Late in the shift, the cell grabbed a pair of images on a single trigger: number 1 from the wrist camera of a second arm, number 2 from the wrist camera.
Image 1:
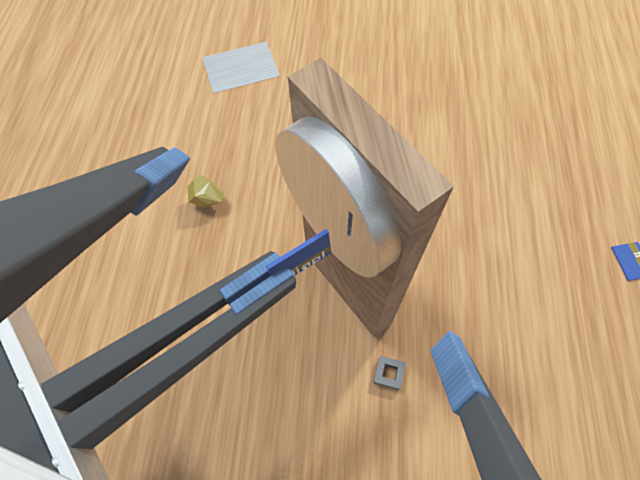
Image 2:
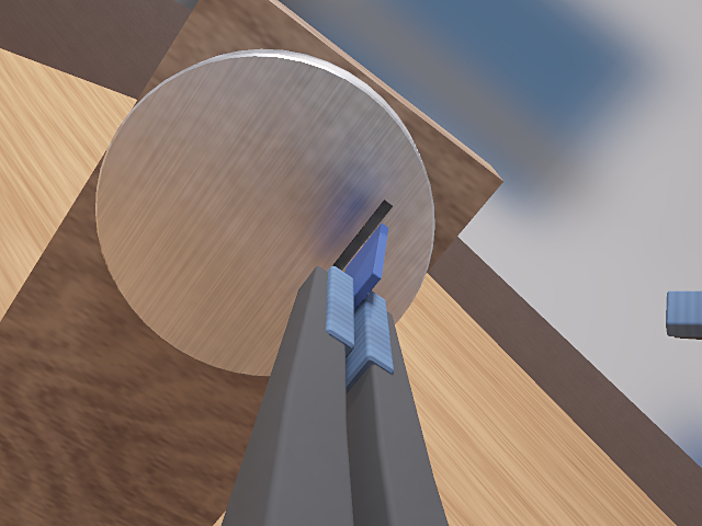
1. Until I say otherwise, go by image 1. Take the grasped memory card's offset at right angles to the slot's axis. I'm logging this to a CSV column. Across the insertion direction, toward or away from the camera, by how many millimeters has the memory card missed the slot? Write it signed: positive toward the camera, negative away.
-1.7

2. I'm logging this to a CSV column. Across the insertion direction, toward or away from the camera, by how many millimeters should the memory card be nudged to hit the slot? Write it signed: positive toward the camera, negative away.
1.7

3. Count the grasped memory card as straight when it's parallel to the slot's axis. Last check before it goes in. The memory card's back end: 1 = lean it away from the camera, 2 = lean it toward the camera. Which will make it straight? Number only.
2

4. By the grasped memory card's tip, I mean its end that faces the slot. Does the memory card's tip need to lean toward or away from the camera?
It needs to lean away from the camera.

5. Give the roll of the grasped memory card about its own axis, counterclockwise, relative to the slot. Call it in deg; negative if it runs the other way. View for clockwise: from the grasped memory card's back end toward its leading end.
1

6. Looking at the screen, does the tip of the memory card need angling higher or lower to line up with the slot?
Higher

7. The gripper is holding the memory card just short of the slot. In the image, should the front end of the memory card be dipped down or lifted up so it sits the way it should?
up
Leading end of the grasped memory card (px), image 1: [329, 241]
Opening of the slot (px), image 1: [349, 225]
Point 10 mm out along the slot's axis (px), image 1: [333, 236]
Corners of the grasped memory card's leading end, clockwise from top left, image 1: [326, 228], [329, 231], [331, 252], [329, 249]
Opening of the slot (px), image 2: [359, 239]
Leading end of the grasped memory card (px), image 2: [355, 261]
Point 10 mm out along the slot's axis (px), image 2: [359, 253]
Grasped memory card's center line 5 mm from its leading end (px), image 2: [353, 269]
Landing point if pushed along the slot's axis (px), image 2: [355, 245]
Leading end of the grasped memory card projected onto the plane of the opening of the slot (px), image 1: [349, 227]

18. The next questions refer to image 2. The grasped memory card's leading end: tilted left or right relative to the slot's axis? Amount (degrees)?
Right, 5°

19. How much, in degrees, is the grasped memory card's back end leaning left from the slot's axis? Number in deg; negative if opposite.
5
